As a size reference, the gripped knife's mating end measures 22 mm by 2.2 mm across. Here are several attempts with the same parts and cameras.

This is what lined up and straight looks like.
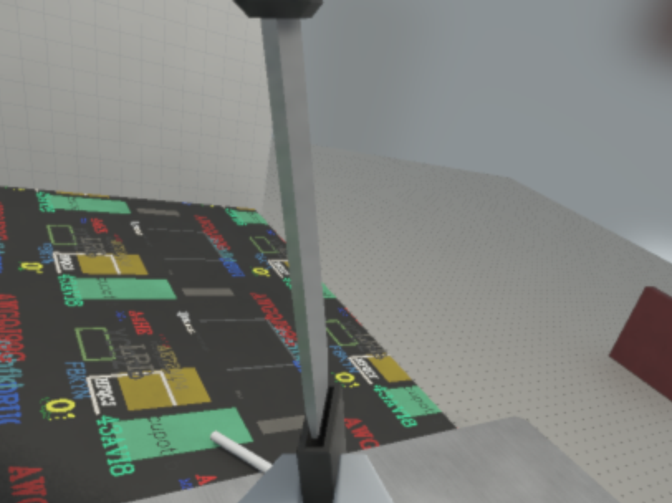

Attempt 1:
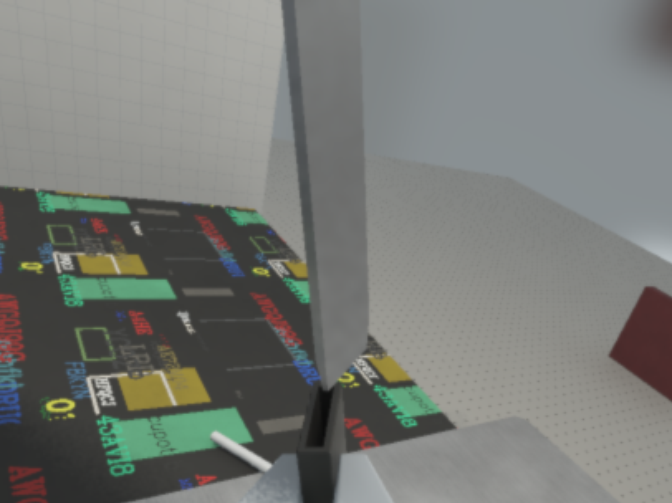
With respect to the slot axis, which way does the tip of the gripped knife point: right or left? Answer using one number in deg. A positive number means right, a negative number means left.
0

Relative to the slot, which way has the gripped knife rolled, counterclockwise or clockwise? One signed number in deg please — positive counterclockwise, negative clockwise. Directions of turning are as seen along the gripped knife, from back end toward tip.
-22

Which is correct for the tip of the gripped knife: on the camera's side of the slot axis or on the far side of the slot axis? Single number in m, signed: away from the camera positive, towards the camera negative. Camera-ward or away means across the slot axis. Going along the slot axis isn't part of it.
0.005

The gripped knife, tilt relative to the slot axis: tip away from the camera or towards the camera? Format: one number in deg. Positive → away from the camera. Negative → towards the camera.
0
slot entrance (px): (320,414)
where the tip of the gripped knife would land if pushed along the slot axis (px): (348,399)

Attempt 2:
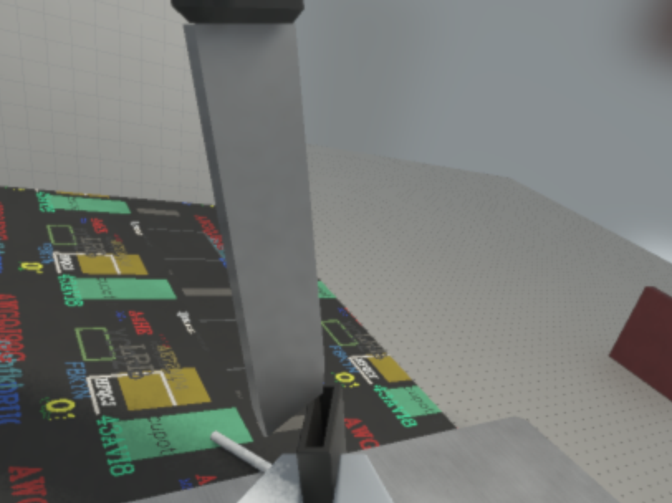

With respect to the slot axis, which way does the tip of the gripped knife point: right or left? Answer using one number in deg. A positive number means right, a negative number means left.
0

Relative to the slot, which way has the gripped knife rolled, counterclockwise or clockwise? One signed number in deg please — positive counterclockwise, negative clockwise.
-30

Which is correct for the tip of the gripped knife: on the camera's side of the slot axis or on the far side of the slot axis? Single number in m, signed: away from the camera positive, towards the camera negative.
0.002

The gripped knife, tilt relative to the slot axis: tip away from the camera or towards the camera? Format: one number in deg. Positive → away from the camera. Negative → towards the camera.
0
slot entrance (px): (320,414)
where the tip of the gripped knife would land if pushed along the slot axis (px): (294,413)

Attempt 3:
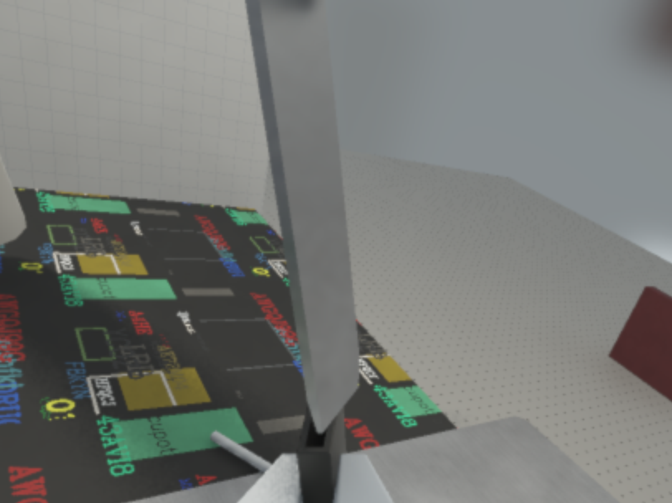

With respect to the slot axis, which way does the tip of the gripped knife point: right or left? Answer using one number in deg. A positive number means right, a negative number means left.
2

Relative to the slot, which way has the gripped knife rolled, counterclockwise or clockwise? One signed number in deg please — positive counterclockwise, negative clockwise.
-18

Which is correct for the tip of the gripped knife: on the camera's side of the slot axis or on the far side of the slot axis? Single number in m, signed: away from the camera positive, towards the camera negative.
-0.004

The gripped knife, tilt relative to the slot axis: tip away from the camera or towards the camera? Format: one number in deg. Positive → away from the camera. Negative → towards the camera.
-5
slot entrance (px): (320,414)
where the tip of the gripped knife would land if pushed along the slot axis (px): (340,424)
